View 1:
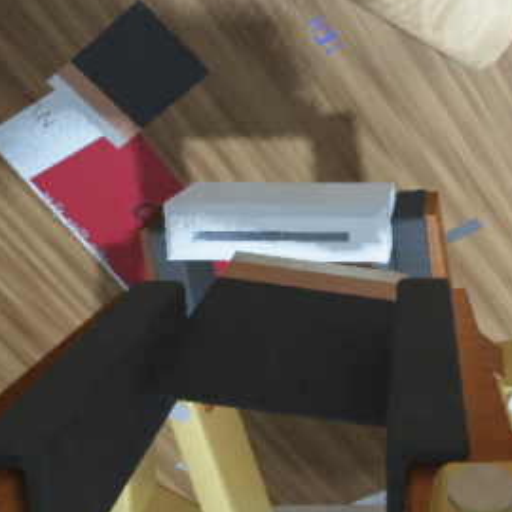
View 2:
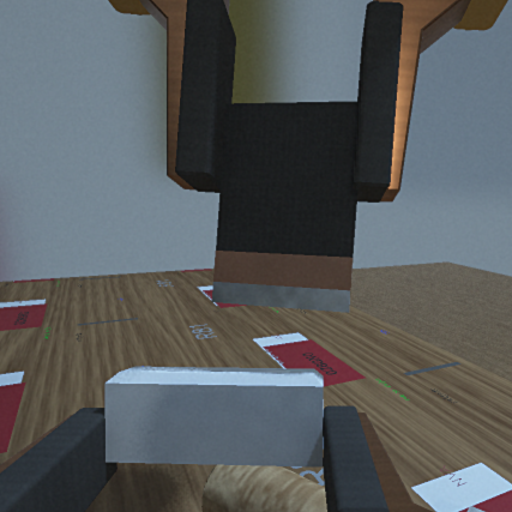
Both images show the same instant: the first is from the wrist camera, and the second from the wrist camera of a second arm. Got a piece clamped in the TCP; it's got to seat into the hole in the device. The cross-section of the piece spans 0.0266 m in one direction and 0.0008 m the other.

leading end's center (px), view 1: (322, 264)
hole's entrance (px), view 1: (268, 236)
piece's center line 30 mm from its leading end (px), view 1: (286, 366)
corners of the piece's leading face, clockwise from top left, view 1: (238, 250), (406, 273), (405, 278), (238, 255)
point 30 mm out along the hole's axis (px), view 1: (204, 315)
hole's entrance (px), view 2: (216, 370)
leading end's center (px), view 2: (278, 307)
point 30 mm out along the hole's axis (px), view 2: (217, 211)
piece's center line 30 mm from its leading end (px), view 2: (290, 147)
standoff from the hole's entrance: 12.1 mm
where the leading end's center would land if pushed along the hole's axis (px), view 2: (278, 371)
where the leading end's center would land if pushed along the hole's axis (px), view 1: (336, 237)
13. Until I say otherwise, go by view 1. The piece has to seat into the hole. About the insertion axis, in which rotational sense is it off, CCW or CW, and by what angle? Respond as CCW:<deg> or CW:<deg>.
CW:9
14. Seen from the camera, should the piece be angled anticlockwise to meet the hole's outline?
Yes
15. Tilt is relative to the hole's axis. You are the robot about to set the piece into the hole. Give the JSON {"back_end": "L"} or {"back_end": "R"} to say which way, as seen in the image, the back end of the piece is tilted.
{"back_end": "R"}
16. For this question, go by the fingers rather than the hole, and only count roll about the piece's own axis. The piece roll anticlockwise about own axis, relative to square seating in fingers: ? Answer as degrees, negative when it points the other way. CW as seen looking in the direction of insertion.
-9
